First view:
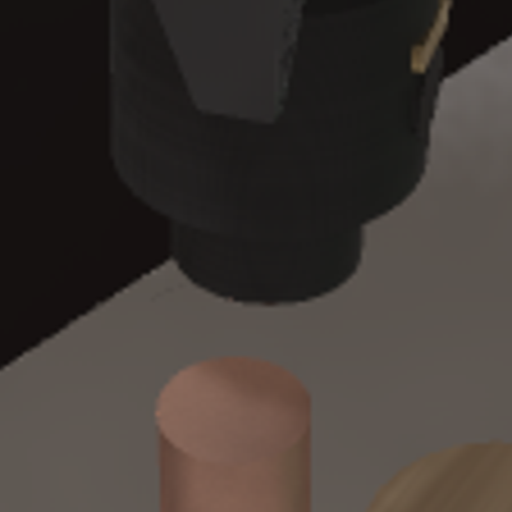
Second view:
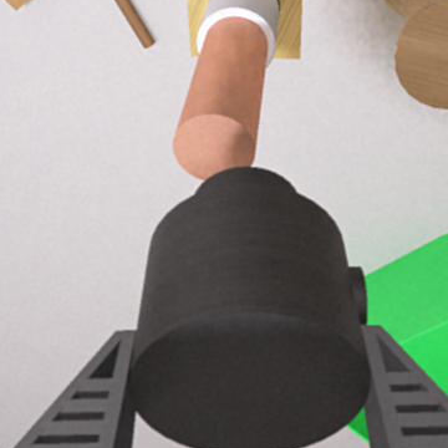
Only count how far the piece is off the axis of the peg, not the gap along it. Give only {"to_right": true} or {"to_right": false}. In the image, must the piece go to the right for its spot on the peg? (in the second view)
{"to_right": false}
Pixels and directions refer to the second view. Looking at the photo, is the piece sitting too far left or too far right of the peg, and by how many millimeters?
Too far right, 10 mm
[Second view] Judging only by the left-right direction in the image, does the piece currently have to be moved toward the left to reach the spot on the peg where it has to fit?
Yes
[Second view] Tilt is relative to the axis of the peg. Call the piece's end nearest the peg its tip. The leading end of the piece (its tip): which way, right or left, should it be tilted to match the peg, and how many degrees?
Right, 5°
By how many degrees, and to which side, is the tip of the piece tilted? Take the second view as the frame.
5° to the left
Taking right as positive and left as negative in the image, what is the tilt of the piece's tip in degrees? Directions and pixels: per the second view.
-5°
